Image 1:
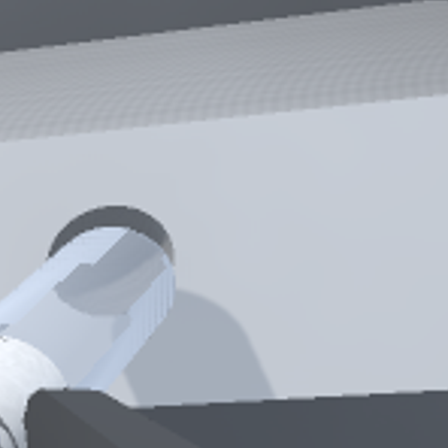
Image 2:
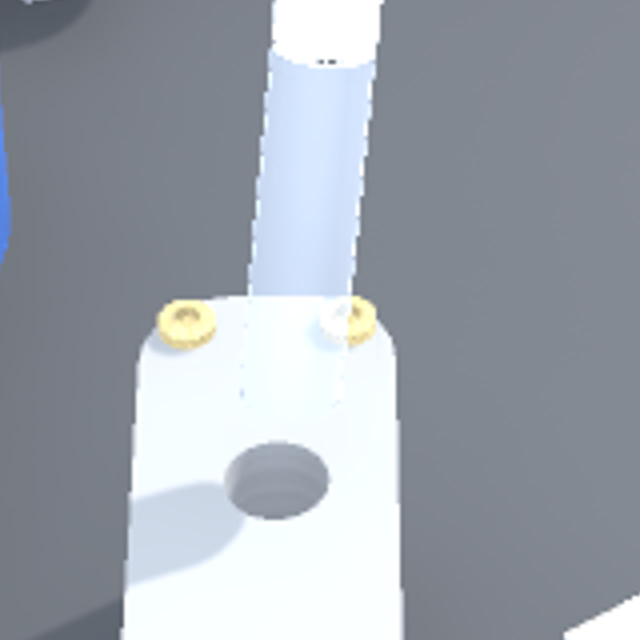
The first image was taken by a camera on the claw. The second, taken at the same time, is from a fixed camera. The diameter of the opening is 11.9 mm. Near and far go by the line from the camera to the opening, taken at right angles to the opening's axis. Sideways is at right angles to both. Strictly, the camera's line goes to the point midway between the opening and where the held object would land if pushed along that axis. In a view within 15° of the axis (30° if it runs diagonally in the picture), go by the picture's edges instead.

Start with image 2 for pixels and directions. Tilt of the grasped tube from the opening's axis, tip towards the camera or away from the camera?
Towards
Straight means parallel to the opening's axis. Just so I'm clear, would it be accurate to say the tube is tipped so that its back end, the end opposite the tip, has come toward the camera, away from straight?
No
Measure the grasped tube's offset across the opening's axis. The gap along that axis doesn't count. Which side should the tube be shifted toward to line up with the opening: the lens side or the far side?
the lens side
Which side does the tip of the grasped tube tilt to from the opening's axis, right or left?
Left
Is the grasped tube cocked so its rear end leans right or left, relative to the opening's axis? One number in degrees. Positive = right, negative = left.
7
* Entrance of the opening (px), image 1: [109, 261]
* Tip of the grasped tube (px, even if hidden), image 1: [113, 282]
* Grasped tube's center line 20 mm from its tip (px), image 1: [63, 334]
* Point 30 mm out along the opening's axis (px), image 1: [148, 370]
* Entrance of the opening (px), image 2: [276, 480]
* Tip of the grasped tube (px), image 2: [289, 400]
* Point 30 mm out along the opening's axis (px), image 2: [268, 280]
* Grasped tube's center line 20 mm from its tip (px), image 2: [305, 234]
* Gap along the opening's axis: 1.1 cm
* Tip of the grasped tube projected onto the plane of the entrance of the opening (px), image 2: [291, 474]
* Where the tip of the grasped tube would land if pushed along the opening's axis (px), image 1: [100, 246]
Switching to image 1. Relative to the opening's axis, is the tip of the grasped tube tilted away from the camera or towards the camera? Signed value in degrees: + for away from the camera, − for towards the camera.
11
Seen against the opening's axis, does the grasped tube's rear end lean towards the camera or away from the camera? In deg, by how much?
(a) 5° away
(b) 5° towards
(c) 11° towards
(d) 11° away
c
